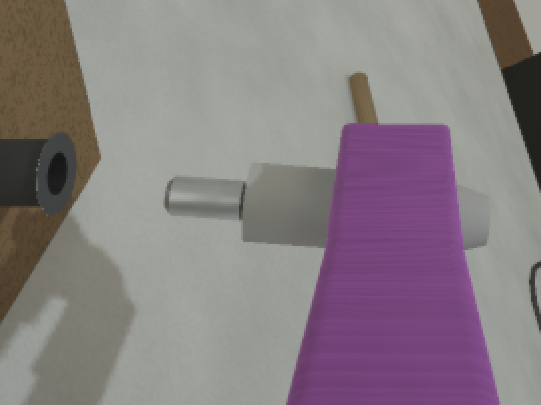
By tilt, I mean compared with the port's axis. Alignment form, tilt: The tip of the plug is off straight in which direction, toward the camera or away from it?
The tip is off straight by 6° toward the camera.
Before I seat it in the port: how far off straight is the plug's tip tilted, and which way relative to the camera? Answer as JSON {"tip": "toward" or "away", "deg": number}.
{"tip": "toward", "deg": 6}
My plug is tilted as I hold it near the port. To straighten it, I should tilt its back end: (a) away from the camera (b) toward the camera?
b
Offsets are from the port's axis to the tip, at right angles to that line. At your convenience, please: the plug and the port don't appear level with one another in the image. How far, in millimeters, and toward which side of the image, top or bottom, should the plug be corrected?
Toward the top, 3 mm
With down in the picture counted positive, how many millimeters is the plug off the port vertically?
3 mm
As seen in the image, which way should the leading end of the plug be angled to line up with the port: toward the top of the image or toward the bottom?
bottom
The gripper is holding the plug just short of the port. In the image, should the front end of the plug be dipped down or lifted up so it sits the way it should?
down
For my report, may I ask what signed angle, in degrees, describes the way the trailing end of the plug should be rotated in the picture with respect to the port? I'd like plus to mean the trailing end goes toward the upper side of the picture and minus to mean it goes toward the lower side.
+4°
